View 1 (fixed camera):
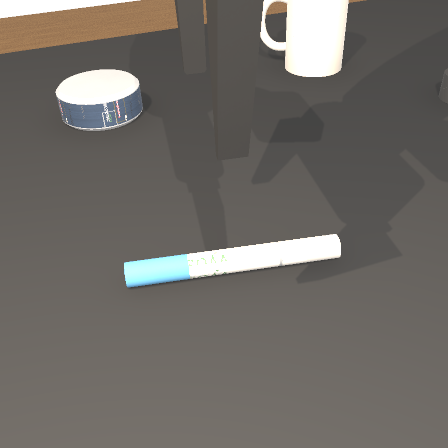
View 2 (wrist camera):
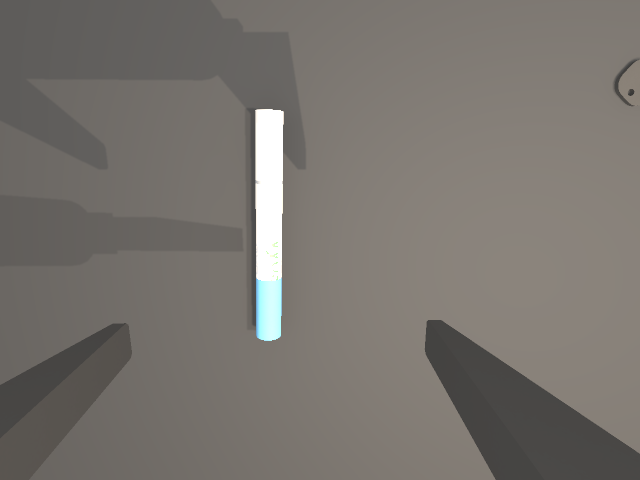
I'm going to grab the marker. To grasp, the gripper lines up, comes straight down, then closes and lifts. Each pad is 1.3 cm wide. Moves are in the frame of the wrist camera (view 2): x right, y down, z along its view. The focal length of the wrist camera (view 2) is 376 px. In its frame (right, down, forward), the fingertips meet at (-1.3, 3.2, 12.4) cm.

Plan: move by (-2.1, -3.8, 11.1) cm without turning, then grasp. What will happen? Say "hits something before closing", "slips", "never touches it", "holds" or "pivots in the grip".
holds
